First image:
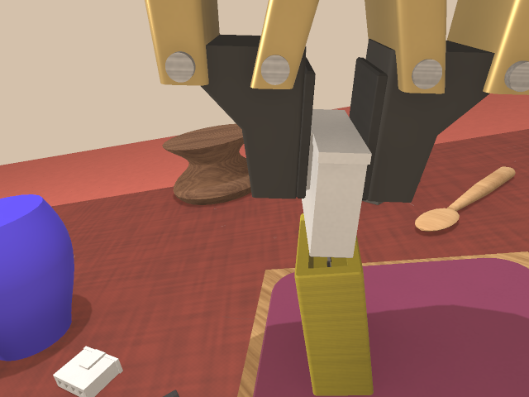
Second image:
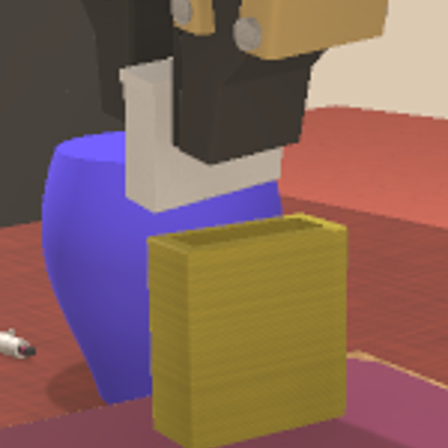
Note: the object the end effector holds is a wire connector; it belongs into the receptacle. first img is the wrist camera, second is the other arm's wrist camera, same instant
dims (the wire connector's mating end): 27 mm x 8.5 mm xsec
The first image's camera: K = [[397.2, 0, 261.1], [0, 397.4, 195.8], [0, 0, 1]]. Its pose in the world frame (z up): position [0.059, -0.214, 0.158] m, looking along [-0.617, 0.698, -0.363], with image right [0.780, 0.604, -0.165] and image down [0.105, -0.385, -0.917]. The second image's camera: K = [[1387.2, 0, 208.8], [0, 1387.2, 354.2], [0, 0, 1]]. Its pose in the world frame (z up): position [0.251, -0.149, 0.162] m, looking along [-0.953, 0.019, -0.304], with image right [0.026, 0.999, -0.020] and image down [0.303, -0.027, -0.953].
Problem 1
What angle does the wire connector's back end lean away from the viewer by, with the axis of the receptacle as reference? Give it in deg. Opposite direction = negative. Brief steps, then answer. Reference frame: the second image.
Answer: If it were straight, the wire connector would be seen about 79° from end-on
It's seen about 67° from end-on
Its back end leans 79 - 67 = 12° toward the viewer, so its lower end points away from the viewer
So: -12

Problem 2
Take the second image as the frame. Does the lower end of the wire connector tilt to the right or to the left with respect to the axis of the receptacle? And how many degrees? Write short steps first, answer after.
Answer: Lower end at (204, 188)
10 mm back along its center line: (205, 133)
If it were straight, that would be at (202, 130)
The difference has a component of 2.7 px to the right
At about 5.92 px/mm, that's 2.7 / 5.92 = 0.5 mm
Its back end leans asin(0.5 / 10) = 3° that way, so its lower end points to the left
So: Left, 3°

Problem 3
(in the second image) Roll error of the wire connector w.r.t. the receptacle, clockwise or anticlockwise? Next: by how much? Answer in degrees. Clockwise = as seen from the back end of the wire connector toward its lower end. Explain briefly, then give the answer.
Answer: Across its lower end, its midline runs from (139, 206) to (264, 171)
Matched to the receptacle, that would run from (135, 203) to (269, 174)
So it's rolled about 6° anticlockwise
So: Anticlockwise, 6°

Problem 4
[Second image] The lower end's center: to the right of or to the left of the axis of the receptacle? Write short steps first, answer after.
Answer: Lower end at (204, 188), receptacle at (248, 231)
Gap along the axis ≈ 8.7 mm
Pushed straight in, it lands at (205, 238)
Its miss has a component of 43.1 px to the left
Scale that way ≈ 5.71 px/mm
Offset = 43.1 / 5.71 = 7.5 mm
So: Left

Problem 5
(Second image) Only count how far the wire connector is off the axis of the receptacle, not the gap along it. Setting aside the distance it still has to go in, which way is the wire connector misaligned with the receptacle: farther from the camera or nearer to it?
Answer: Nearer

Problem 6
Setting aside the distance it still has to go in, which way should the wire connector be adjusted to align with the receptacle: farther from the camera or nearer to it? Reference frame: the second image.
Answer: Farther
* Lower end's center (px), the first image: (323, 223)
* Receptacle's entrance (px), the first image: (326, 237)
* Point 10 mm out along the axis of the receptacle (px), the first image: (322, 202)
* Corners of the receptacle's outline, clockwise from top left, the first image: (310, 216), (341, 213), (348, 265), (308, 268)
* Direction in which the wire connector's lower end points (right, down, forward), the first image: [-0.02, 0.89, 0.46]
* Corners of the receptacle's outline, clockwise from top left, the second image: (168, 237), (297, 217), (325, 225), (194, 246)
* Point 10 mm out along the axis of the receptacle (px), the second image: (247, 175)
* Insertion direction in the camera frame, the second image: [0.02, 0.95, 0.30]
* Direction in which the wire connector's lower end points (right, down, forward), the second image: [-0.02, 0.87, 0.49]
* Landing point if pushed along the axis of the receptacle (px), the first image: (327, 255)

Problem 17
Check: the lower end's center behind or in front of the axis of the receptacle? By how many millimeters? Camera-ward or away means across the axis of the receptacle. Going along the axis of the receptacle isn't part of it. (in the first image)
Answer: In front, 8.9 mm
